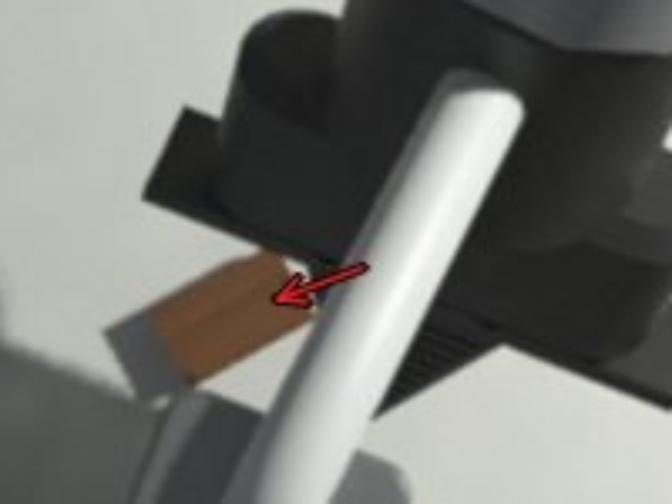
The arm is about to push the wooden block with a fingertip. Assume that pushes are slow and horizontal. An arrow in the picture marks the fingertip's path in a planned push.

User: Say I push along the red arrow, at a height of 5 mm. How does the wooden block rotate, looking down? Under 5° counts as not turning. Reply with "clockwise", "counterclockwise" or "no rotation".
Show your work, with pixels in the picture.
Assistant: The push goes from (363, 267) to (278, 299).
In the picture, it goes mostly left.
The center of mass is at (232, 316).
The push's line passes through the center of mass.
Pushing left, through the center of mass, slides it with almost no turn.
Answer: no rotation
